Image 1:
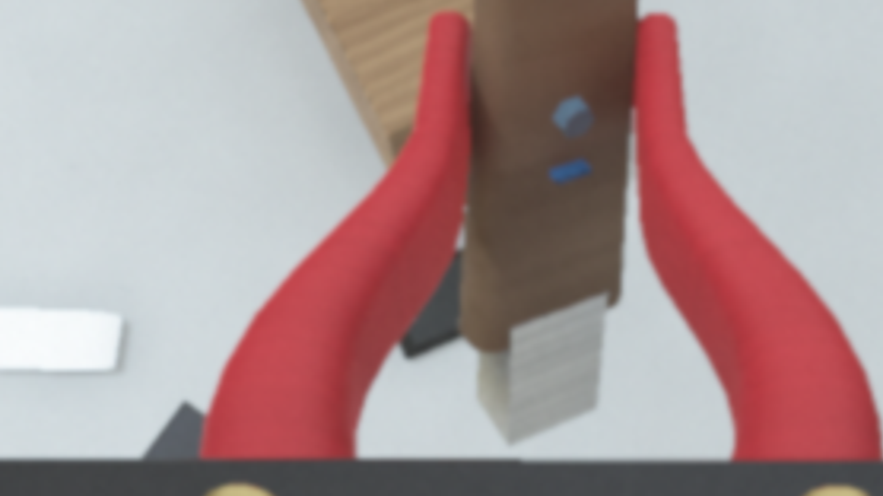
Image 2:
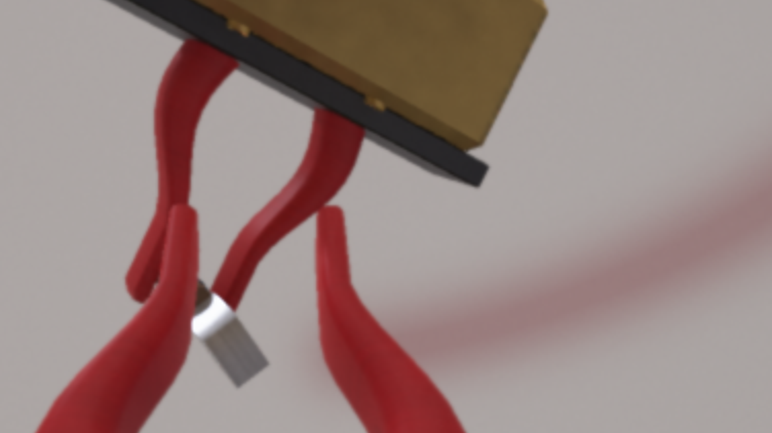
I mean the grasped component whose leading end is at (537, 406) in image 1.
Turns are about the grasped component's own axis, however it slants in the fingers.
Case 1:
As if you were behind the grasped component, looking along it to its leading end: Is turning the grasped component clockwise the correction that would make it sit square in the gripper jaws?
yes

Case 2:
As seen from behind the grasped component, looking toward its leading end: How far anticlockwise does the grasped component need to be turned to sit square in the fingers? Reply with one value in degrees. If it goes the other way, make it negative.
-31

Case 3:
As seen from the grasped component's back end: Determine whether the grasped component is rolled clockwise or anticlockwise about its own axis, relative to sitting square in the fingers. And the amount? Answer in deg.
31° anticlockwise
